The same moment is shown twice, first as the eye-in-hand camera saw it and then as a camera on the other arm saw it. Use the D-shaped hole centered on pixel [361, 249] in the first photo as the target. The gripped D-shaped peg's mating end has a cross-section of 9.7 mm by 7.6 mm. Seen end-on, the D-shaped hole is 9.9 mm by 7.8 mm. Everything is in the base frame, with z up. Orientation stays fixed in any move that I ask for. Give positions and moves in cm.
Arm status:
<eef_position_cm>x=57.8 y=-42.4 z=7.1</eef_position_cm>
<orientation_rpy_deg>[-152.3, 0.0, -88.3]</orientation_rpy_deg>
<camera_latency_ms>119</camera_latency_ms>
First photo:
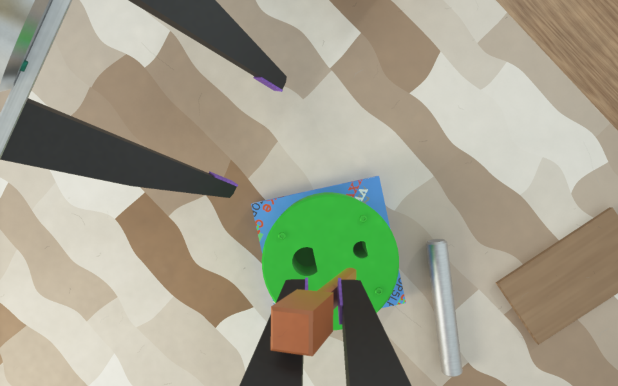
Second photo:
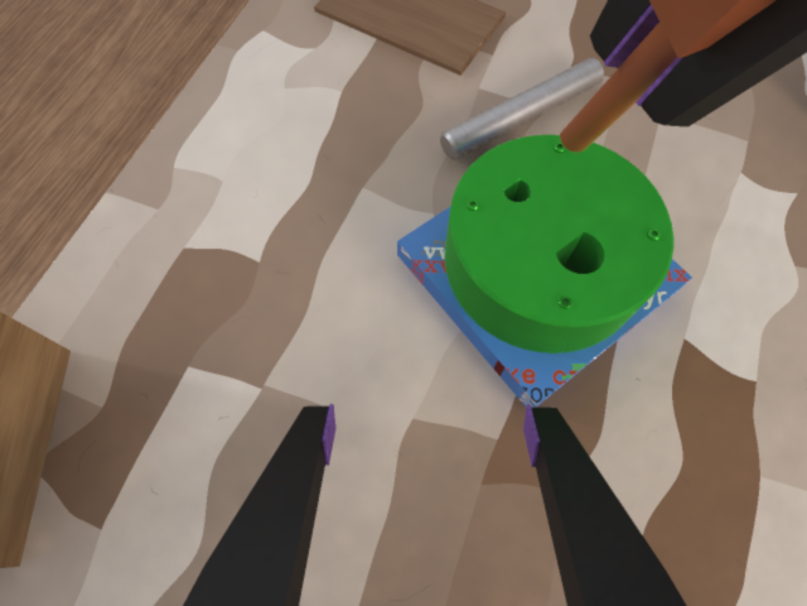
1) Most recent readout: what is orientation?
[-152.3, 0.0, -88.3]
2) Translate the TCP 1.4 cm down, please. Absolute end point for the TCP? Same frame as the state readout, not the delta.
x=57.8 y=-42.4 z=5.7
